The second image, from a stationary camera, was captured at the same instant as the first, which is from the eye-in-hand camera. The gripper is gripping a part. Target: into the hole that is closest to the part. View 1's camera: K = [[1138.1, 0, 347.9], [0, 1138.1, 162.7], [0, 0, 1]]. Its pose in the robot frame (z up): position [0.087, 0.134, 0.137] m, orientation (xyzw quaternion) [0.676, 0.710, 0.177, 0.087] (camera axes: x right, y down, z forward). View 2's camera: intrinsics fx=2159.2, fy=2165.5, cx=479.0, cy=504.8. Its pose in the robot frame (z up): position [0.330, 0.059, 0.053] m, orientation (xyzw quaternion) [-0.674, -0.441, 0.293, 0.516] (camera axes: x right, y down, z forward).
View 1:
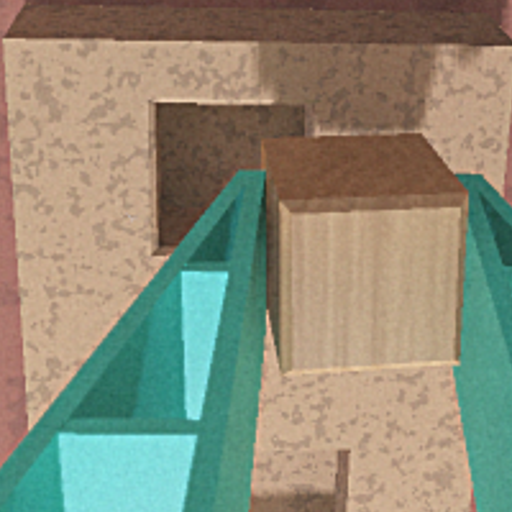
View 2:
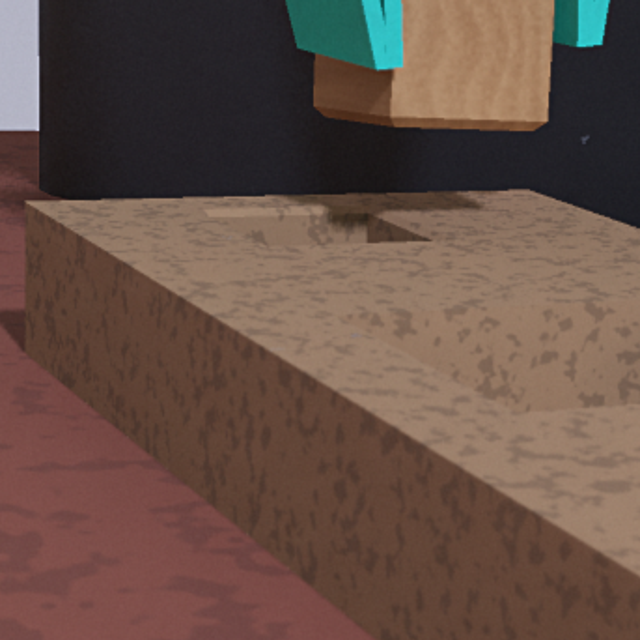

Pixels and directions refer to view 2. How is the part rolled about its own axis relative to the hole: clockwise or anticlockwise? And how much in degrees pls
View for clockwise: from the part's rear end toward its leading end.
1.5 deg anticlockwise

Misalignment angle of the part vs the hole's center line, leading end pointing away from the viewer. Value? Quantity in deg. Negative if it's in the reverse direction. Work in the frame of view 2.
-5.0

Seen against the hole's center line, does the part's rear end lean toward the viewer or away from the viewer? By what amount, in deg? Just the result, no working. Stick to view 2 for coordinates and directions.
5.0 deg away

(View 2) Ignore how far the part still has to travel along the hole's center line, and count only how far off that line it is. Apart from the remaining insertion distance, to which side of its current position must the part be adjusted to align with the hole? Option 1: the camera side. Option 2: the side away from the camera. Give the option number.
1

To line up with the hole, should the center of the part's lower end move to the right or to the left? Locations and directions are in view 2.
left

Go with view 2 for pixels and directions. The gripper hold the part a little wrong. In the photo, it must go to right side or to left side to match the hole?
Left side
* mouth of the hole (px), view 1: (234, 179)
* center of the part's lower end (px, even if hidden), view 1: (339, 208)
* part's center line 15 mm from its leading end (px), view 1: (362, 260)
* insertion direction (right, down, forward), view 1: [-0.12, -0.37, 0.92]
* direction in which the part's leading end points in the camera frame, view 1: [-0.16, -0.29, 0.94]
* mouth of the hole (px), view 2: (322, 224)
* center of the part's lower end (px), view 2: (427, 124)
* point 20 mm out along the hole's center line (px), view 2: (330, 14)
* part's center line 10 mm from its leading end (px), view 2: (433, 20)
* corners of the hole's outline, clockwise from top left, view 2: (203, 210), (368, 206), (445, 239), (272, 244)
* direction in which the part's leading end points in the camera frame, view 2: [-0.06, 0.98, 0.21]
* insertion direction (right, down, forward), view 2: [-0.06, 0.95, 0.30]
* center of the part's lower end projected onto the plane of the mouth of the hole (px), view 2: (422, 220)
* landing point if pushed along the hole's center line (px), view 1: (330, 175)

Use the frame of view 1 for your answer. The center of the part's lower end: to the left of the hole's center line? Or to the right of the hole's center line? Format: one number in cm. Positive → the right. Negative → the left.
1.1

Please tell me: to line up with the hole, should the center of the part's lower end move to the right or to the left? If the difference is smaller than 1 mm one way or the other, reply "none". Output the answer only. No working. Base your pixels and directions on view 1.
left

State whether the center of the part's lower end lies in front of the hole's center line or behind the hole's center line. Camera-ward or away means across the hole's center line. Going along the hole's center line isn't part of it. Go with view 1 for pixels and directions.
behind

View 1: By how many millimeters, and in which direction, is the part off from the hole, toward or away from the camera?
2 mm away from the camera
